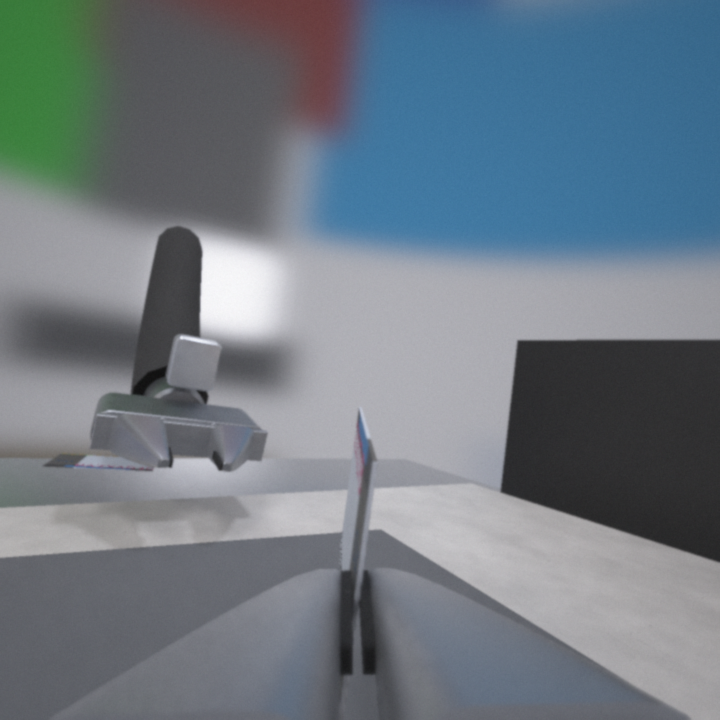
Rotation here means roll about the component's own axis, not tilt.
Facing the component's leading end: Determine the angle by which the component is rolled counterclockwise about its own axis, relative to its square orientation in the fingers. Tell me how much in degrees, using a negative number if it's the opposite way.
8

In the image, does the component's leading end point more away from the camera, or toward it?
away

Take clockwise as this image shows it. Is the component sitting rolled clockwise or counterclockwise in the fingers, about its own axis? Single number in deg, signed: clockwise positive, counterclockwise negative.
8
